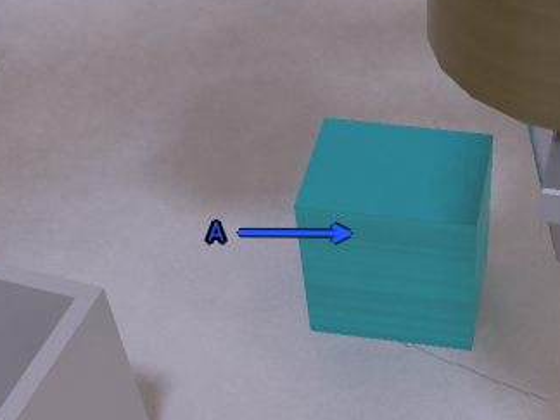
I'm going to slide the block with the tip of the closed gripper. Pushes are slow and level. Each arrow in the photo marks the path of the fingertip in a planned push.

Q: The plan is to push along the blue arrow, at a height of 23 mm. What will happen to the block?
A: It slides along with almost no turn.
